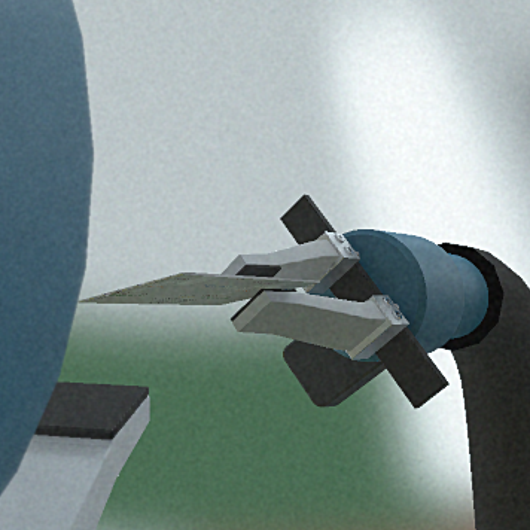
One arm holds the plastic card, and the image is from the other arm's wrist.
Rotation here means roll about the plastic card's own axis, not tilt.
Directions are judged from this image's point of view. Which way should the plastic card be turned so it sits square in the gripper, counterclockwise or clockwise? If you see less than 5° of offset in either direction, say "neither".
Counterclockwise
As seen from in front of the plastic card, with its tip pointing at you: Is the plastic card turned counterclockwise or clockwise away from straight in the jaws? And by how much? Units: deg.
Clockwise, 28°
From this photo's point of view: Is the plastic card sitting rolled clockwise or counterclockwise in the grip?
Clockwise
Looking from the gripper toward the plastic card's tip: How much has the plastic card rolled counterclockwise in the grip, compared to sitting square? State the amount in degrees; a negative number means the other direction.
28
